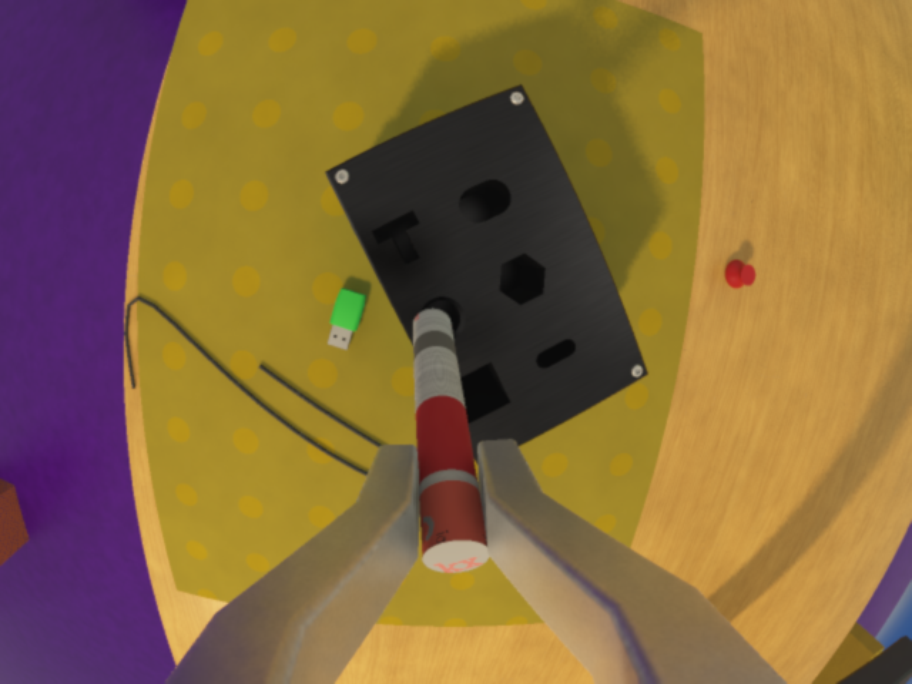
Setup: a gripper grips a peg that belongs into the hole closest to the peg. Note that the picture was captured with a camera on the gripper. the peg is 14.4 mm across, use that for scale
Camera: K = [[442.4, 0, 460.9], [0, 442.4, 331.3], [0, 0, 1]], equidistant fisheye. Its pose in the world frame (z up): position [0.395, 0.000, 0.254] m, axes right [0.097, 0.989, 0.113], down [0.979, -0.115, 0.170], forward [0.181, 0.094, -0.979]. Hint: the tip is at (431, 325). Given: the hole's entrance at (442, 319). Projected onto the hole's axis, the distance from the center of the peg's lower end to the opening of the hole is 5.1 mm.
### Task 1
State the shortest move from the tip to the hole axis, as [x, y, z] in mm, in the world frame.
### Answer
[-1.0, 4.4, 0.0]

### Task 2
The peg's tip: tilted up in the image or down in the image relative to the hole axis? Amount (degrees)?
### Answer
22 degrees up

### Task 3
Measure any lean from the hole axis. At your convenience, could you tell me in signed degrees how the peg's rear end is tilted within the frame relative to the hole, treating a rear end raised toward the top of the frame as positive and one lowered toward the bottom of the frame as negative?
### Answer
-22°

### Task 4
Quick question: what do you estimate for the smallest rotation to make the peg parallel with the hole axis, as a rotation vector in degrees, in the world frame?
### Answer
[-2, -22, 0]

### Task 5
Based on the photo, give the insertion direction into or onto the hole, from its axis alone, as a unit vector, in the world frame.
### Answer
[0.00, 0.00, -1.00]
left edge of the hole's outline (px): (423, 320)
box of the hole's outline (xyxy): [423, 300, 460, 338]
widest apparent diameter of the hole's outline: 38 px
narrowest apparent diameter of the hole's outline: 37 px
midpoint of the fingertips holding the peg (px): (448, 472)
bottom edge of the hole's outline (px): (442, 338)
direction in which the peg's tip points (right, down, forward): [-0.10, -0.52, 0.85]
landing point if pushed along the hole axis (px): (431, 323)
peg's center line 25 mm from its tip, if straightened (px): (435, 337)
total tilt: 22 degrees
